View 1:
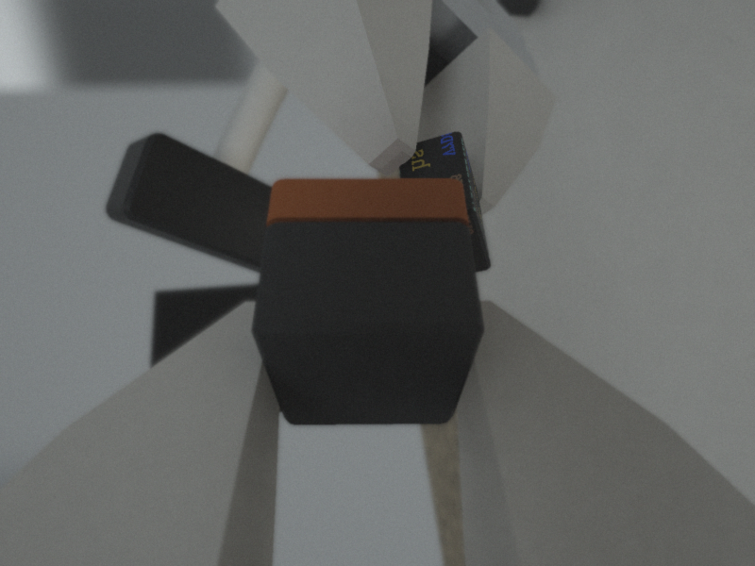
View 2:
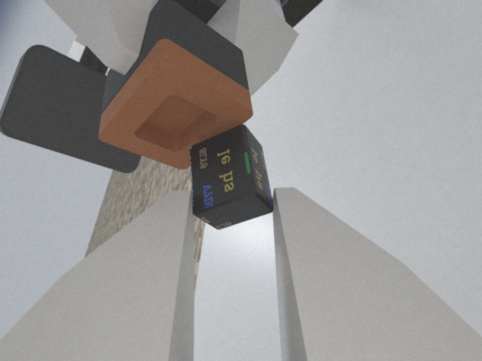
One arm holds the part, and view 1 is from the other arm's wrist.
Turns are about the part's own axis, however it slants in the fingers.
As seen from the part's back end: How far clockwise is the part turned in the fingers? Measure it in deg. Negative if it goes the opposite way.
-27
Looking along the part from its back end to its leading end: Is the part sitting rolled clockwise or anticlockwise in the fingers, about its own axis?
Anticlockwise
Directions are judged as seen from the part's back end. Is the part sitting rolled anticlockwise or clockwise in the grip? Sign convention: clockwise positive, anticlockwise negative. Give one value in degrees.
-27
